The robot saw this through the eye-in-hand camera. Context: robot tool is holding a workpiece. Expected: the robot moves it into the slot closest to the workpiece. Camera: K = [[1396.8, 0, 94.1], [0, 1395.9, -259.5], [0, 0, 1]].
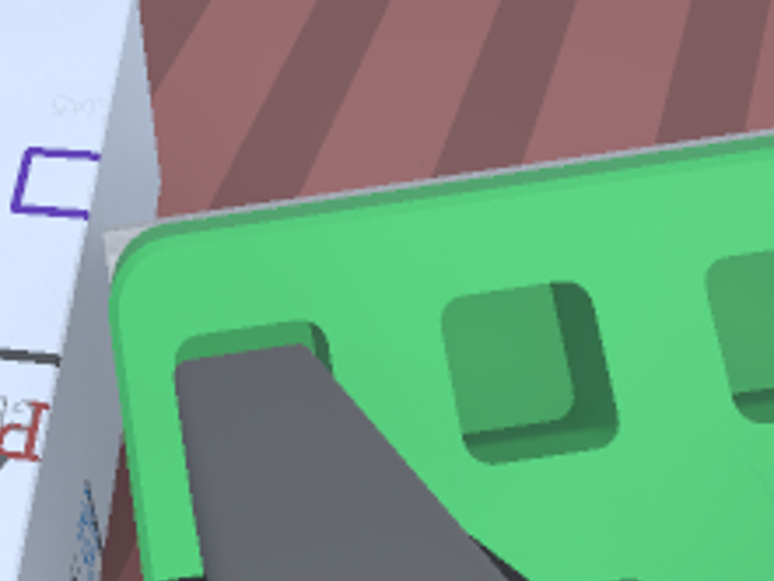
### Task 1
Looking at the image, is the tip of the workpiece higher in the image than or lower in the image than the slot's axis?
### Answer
higher
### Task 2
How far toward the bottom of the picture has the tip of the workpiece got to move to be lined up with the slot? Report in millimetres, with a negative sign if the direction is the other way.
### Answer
1
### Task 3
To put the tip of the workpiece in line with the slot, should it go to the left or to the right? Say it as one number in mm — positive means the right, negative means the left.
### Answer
2
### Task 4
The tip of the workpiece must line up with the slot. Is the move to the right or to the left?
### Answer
right
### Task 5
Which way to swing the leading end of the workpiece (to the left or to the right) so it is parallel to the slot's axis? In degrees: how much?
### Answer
0°
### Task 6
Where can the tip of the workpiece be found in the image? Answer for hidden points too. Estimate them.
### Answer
(252, 427)
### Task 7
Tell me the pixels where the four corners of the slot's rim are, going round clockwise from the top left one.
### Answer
(170, 338), (323, 316), (352, 485), (195, 509)
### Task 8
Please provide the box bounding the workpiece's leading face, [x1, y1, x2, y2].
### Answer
[177, 347, 329, 509]
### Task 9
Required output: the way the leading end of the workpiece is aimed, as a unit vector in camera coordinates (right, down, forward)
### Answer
[0.02, 0.27, 0.96]
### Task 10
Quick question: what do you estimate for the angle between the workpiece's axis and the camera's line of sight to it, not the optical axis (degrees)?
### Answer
11°
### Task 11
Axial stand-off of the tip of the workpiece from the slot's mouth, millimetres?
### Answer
Can't tell exactly when looking along the axis: roughly 3 to 23 mm. A look from the side would settle it.
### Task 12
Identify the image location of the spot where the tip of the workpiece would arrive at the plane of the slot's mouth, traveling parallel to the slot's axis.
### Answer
(241, 401)
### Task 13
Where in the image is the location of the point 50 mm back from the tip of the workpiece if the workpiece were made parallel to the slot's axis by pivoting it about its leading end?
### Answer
(307, 556)
